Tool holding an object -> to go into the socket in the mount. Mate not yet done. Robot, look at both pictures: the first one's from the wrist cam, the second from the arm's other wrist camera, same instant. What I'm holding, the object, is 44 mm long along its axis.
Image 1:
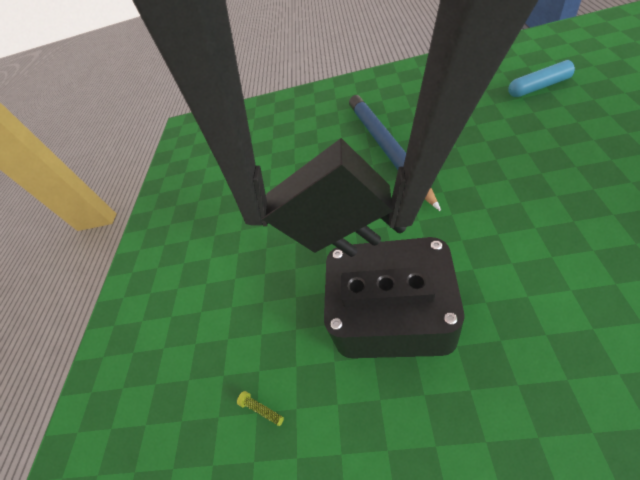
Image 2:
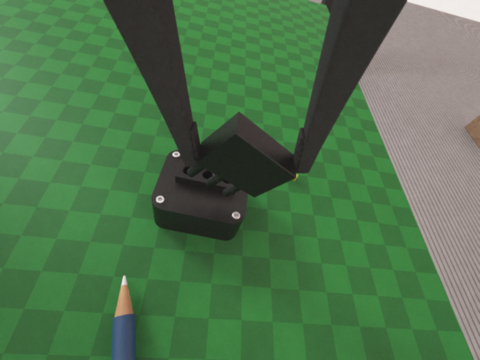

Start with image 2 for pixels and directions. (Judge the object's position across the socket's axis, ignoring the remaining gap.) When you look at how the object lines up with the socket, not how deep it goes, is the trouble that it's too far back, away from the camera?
No
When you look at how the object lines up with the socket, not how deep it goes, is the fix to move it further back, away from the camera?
Yes
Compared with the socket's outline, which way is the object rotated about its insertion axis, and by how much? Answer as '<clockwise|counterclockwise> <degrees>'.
counterclockwise 2
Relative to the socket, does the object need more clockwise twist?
Yes.
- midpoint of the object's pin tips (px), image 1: (376, 240)
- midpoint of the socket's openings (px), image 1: (385, 283)
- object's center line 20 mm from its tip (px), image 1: (344, 216)
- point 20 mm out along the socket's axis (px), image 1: (381, 255)
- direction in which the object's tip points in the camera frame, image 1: [0.68, 0.46, 0.56]
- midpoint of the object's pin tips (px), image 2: (209, 183)
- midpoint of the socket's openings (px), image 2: (208, 174)
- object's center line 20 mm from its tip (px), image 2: (233, 168)
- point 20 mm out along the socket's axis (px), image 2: (212, 152)
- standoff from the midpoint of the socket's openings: 11 mm
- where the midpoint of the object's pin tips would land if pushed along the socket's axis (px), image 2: (207, 193)
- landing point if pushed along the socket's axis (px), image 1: (378, 255)
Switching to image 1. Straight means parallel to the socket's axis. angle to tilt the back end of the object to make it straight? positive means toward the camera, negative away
+2°
